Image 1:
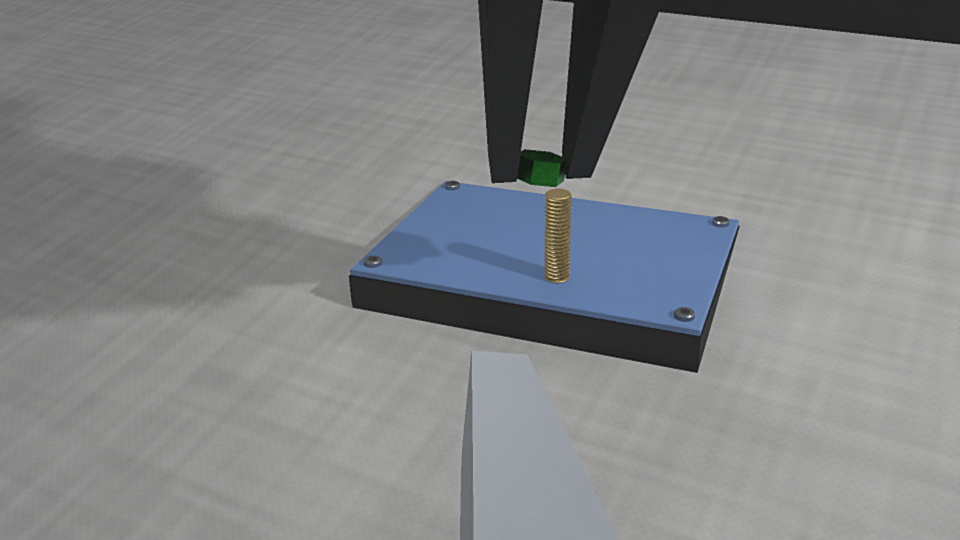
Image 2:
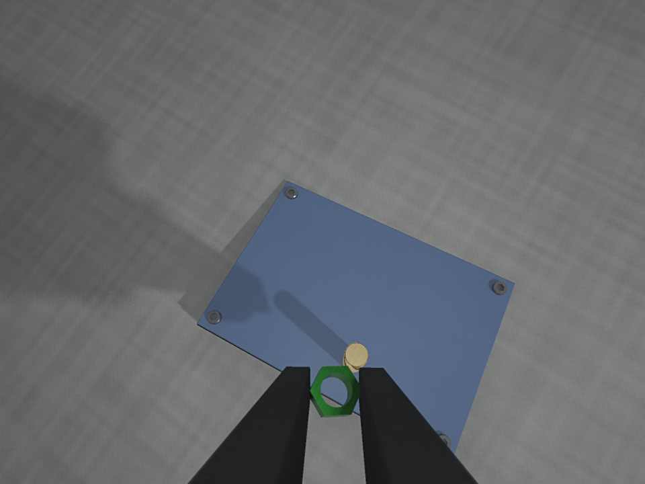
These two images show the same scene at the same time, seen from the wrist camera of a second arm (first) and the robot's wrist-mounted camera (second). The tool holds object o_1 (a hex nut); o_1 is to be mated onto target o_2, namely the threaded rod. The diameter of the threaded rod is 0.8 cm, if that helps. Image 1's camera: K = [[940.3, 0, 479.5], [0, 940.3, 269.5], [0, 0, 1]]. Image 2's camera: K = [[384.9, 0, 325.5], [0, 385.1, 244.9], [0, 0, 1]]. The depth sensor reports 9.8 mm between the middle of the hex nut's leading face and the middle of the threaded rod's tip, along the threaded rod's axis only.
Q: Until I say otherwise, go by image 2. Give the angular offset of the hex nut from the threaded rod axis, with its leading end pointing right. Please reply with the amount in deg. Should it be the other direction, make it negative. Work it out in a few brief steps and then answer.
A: Leading end at (332, 393)
10 mm back along its center line: (338, 388)
If it were straight, that would be at (332, 392)
The difference has a component of 6.5 px right
At about 3.73 px/mm, that's 6.5 / 3.73 = 1.7 mm
Its back end leans asin(1.7 / 10) = 10° that way, so its leading end points left
Final answer: -10
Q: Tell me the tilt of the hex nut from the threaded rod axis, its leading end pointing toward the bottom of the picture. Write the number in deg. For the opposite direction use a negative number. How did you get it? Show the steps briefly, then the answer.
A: Leading end at (332, 393)
10 mm back along its center line: (338, 388)
If it were straight, that would be at (332, 392)
The difference has a component of 4.5 px toward the top of the picture
At about 3.99 px/mm, that's 4.5 / 3.99 = 1.1 mm
Its back end leans asin(1.1 / 10) = 6° that way, so its leading end points toward the bottom of the picture
Final answer: +6
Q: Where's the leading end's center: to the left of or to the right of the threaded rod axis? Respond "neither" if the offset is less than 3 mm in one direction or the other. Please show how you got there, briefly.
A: Leading end at (332, 393), threaded rod at (356, 354)
Gap along the axis ≈ 9.8 mm
Pushed straight on, it lands at (332, 393)
Its miss has a component of 24.7 px left
Scale that way ≈ 3.12 px/mm
Offset = 24.7 / 3.12 = 7.9 mm
Final answer: Left
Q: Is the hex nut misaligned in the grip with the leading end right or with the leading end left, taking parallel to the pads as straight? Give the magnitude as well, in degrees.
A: Left, 10 degrees
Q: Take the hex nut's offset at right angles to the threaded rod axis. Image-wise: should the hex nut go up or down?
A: Up
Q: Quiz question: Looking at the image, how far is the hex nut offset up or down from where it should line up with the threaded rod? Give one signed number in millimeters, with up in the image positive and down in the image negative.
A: -11.8 mm
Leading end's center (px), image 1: (538, 179)
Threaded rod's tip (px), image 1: (558, 193)
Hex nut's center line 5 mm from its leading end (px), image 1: (541, 162)
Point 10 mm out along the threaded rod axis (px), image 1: (558, 161)
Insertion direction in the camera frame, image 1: [0.02, 0.88, 0.47]
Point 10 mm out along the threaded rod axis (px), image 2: (358, 351)
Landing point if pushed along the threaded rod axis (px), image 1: (538, 211)
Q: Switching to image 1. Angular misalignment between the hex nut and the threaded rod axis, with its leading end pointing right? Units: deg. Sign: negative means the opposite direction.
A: -9
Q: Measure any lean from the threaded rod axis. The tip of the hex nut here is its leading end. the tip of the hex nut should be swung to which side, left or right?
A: right
